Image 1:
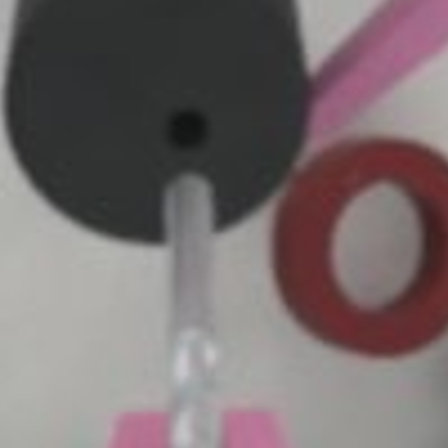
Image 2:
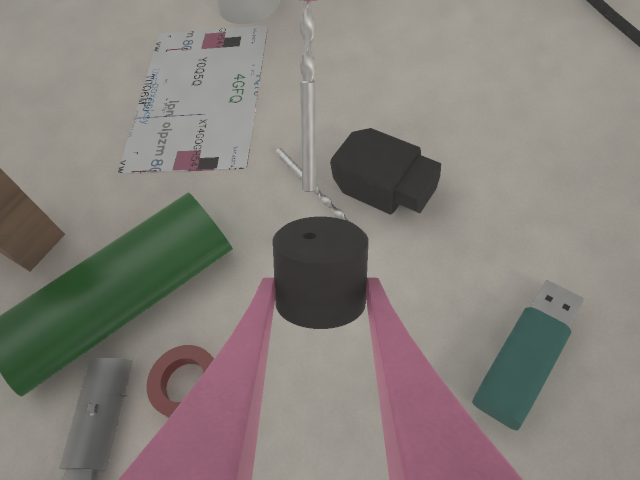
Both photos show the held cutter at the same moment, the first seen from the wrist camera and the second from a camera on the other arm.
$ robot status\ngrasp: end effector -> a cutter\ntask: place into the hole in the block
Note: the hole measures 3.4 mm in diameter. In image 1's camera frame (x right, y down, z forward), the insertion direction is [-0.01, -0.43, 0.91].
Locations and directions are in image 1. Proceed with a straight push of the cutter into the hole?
Yes. It's lined up and straight, so push it straight in.
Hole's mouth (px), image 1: [186, 129]
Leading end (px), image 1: [188, 193]
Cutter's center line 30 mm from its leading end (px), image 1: [195, 394]
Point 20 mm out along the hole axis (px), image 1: [190, 241]
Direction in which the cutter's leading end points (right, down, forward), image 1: [-0.01, -0.43, 0.91]
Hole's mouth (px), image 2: [309, 235]
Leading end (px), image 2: [309, 190]
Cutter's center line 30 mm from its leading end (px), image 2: [307, 54]
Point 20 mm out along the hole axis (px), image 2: [308, 156]
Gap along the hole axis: 12 mm
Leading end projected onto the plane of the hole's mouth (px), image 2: [309, 235]
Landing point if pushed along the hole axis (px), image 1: [186, 129]
